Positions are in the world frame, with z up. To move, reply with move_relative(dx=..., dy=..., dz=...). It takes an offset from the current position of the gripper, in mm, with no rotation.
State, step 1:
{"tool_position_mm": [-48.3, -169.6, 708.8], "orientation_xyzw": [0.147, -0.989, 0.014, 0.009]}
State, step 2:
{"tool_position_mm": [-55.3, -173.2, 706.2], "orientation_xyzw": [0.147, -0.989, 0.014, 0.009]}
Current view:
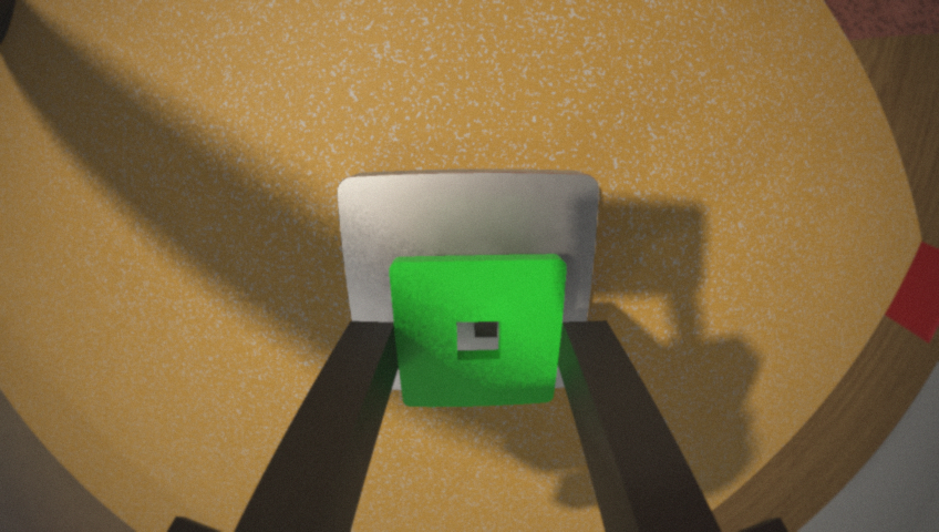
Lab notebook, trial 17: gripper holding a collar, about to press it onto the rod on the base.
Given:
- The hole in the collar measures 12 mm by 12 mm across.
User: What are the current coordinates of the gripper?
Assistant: [-55.3, -173.2, 706.2]
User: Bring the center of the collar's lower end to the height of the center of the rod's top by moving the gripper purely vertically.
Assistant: move_relative(dx=0.0, dy=0.0, dz=-3.5)
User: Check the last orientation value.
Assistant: [0.147, -0.989, 0.014, 0.009]
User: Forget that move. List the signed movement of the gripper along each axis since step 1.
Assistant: [-7.0, -3.6, -2.6]
